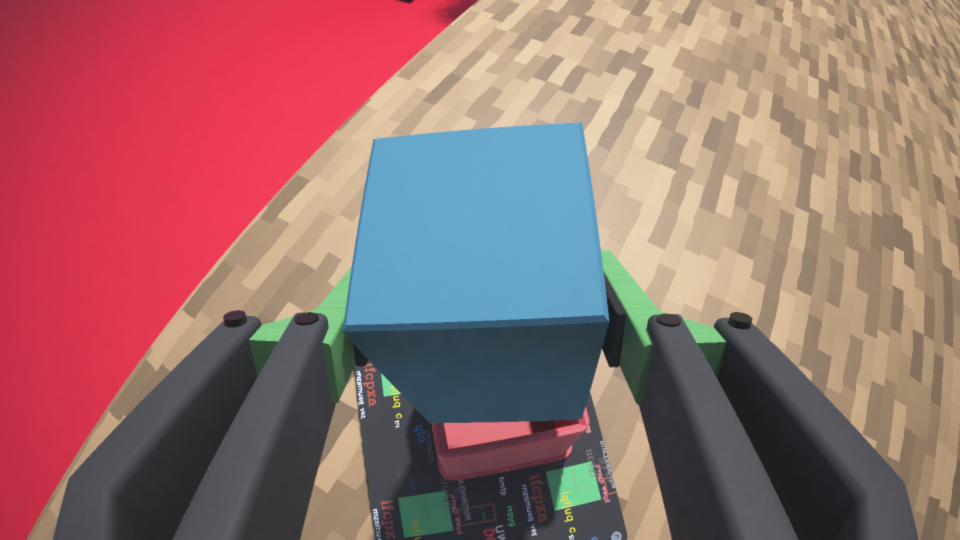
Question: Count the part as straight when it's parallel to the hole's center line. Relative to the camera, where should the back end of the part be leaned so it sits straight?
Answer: Away from the camera
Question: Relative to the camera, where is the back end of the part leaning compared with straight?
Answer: Toward the camera
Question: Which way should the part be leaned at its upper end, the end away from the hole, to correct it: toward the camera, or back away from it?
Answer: Back away from it
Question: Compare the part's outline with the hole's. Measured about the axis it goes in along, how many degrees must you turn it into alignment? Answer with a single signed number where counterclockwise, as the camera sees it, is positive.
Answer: +11.4 degrees
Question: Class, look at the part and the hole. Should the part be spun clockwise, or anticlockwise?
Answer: anticlockwise
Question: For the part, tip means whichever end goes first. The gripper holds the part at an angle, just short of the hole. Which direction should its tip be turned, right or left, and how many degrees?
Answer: Left, 7.3 degrees
